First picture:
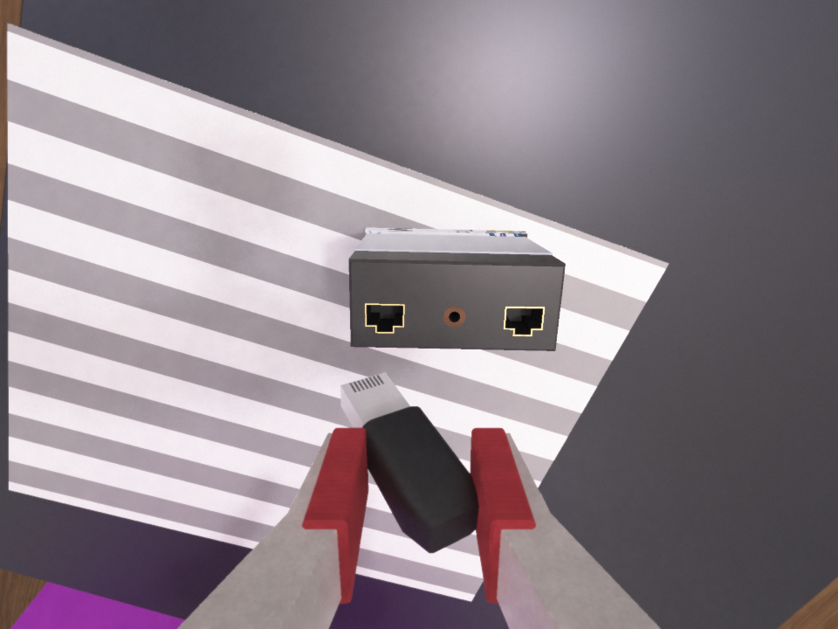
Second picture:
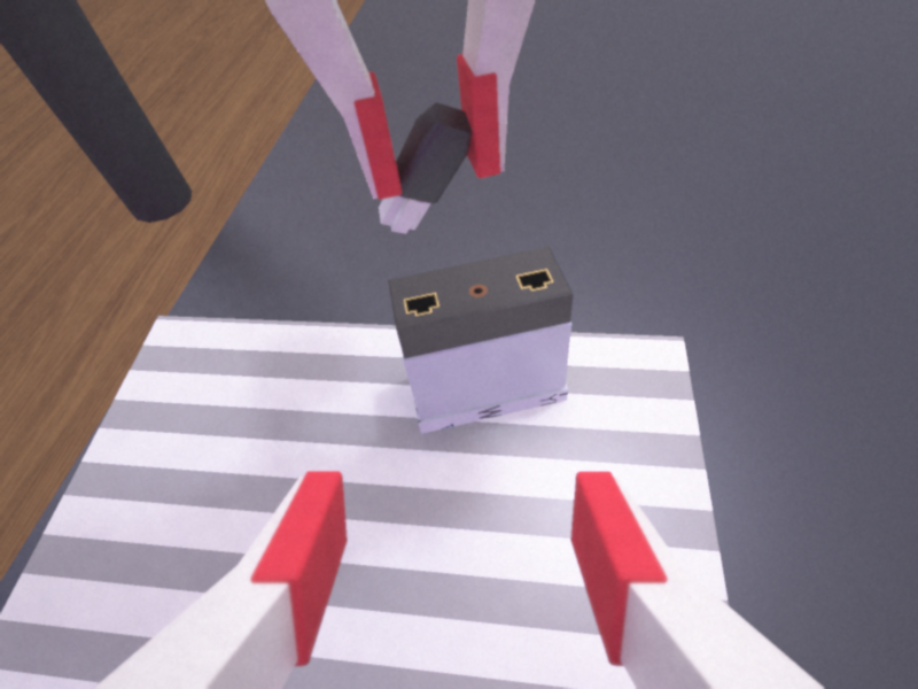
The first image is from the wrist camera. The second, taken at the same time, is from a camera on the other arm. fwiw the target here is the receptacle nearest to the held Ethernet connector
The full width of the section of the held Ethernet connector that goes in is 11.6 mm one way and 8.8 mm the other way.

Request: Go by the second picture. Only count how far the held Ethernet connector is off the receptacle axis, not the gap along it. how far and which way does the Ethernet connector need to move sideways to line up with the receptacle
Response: 2 mm right
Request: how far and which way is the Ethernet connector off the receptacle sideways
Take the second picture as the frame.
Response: 2 mm left
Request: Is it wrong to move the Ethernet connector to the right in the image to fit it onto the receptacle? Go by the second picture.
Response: No
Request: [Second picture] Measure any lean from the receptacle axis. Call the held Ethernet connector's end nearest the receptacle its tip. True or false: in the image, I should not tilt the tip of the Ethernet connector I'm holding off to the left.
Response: True
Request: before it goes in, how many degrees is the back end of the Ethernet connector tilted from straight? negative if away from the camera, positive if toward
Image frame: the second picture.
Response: +16.9°
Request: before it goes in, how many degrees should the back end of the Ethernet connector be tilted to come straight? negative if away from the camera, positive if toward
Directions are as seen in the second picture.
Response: -16.9°
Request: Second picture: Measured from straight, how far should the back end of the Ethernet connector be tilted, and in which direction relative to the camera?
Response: 16.9°, away from the camera
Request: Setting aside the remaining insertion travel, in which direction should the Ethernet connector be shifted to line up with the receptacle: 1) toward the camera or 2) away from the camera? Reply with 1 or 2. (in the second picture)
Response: 2
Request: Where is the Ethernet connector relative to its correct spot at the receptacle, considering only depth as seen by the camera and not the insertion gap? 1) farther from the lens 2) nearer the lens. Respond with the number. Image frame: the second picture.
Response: 2
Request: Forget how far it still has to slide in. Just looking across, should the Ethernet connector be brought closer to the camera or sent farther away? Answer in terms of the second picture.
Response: farther away
